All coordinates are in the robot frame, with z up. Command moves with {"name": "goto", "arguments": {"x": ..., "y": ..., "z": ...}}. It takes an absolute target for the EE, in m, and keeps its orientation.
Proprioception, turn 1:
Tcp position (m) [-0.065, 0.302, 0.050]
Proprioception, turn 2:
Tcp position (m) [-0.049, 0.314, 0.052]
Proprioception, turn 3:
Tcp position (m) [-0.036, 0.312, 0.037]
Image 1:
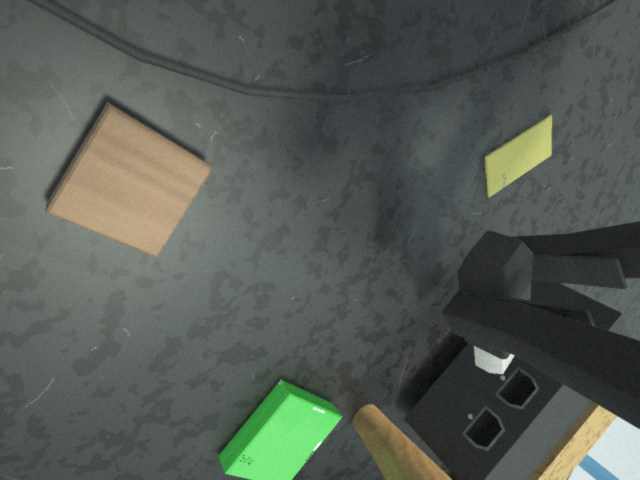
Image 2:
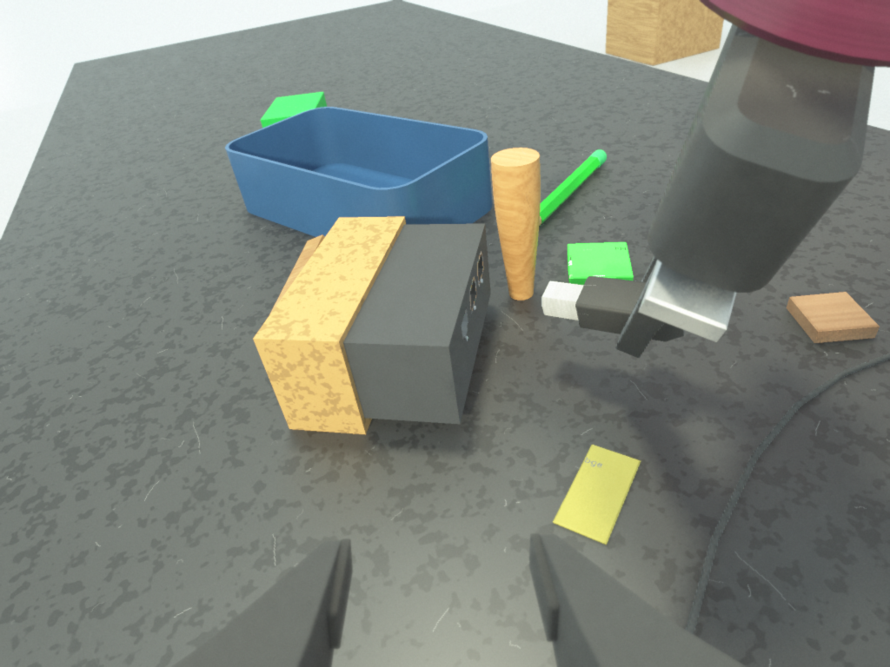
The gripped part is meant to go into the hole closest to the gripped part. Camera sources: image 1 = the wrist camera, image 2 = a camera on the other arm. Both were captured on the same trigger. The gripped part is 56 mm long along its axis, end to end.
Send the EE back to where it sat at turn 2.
{"name": "goto", "arguments": {"x": -0.049, "y": 0.314, "z": 0.052}}
